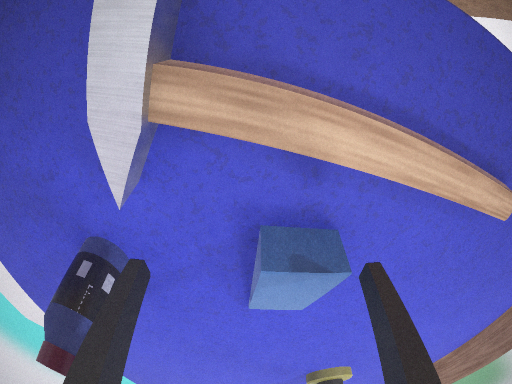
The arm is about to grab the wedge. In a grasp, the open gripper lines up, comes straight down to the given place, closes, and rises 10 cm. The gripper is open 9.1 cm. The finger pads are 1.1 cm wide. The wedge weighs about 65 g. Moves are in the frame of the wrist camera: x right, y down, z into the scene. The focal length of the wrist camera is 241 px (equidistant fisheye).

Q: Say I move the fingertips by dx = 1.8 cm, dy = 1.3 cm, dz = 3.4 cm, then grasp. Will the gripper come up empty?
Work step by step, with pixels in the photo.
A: Open fingertips: (204, 272) and (364, 269)
Their height above the table: 1.9 cm
Way in: clear.
The fingers overlap it by 0.9 cm from their tips.
Width at the pads: 4.5 cm
Once gripped, the pads press on it head-on.
Weight: about 65 g
Center of mass: (290, 277), 1.7 cm horizontally from the middle of where it's gripped
The pads can hold that.
Answer: No.
